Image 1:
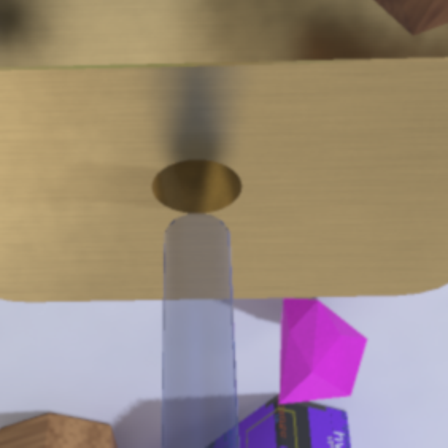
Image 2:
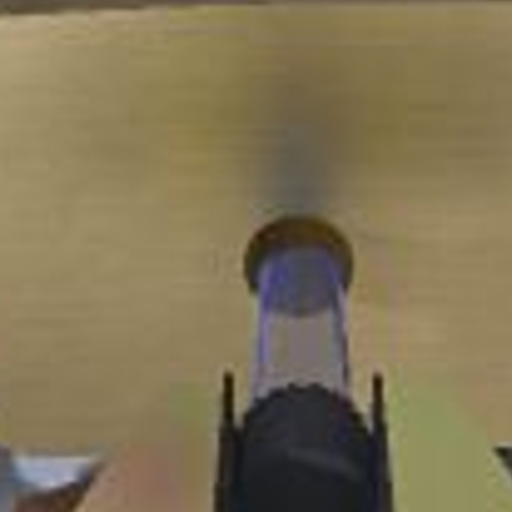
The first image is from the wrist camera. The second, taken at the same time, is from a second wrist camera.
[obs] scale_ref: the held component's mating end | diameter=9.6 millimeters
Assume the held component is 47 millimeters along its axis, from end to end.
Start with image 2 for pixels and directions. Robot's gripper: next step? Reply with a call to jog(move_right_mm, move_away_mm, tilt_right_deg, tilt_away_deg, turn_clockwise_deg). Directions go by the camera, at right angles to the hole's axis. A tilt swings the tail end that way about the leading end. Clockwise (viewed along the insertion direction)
jog(-0.1, 1.2, 0, 0, 0)
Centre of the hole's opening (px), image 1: (196, 187)
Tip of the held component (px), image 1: (197, 230)
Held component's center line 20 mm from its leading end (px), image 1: (198, 358)
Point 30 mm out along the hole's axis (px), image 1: (199, 376)
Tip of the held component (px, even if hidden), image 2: (299, 280)
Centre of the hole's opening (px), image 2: (298, 267)
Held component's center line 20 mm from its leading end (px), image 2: (301, 359)
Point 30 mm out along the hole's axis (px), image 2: (301, 384)
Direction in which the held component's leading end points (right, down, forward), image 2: [-0.03, -0.52, 0.85]
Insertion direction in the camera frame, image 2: [-0.03, -0.52, 0.85]
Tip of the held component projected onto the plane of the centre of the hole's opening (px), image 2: (299, 258)
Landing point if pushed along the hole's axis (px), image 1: (196, 192)
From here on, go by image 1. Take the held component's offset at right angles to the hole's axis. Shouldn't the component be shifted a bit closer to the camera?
Yes
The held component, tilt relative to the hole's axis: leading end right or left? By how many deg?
0°
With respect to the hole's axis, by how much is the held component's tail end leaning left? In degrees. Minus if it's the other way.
0
